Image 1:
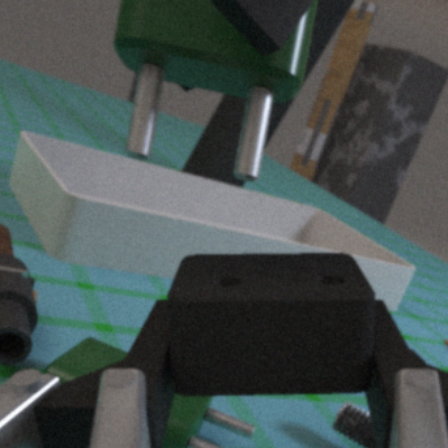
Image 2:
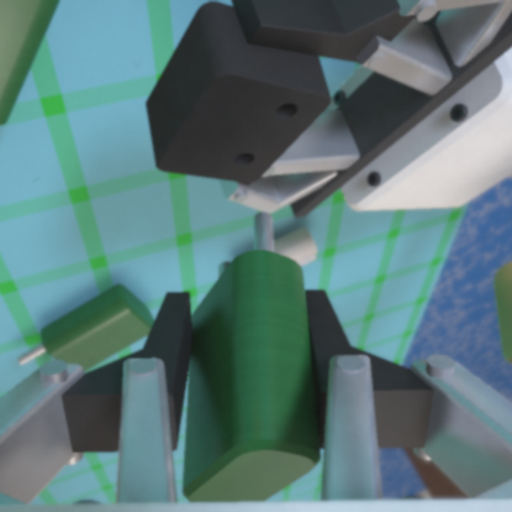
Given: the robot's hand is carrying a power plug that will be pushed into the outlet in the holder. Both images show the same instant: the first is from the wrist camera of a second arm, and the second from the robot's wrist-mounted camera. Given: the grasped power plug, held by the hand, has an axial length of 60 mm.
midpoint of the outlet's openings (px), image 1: (279, 280)
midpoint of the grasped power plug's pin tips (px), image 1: (191, 168)
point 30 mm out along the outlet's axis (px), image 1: (279, 109)
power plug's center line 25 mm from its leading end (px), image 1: (217, 25)
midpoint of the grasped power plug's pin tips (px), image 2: (244, 242)
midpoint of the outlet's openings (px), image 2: (264, 136)
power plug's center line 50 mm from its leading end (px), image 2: (246, 433)
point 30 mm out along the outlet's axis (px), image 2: (292, 251)
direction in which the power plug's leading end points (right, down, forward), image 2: [-0.01, -0.78, 0.62]
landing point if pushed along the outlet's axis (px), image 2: (228, 171)
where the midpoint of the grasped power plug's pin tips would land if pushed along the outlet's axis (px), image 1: (196, 279)
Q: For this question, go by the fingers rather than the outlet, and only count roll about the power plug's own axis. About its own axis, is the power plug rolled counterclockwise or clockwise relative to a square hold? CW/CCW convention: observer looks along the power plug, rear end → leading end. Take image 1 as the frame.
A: clockwise
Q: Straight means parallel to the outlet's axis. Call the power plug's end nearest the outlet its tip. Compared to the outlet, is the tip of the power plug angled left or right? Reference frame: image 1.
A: Left.
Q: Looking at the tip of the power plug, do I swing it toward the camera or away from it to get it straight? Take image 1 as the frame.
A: Away
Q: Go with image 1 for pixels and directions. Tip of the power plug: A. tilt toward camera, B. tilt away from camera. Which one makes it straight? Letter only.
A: B
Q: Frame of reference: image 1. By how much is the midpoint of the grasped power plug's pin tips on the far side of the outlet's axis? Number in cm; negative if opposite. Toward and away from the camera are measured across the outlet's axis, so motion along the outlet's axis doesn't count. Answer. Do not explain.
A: 0.2
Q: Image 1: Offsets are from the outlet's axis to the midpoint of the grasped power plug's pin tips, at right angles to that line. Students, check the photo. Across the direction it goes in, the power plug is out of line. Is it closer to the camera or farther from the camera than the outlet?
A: Farther
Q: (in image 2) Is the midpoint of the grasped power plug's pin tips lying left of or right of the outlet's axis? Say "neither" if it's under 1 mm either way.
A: left
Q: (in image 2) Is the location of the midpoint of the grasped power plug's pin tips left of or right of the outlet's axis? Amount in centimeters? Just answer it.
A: left, 1.0 cm
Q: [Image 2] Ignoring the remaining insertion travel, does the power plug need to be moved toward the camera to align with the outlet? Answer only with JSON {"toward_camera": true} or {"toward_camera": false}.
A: {"toward_camera": true}
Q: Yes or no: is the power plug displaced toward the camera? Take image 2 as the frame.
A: No
